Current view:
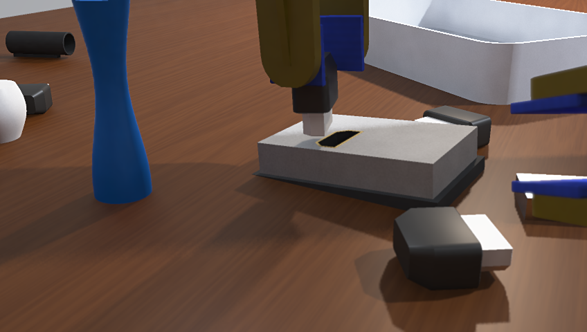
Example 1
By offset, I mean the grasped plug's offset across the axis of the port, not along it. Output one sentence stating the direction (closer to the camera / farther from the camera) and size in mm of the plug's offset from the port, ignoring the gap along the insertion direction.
The plug is 3.0 mm closer to the camera.
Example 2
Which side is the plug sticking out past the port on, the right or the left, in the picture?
left
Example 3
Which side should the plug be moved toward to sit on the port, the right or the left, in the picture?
right
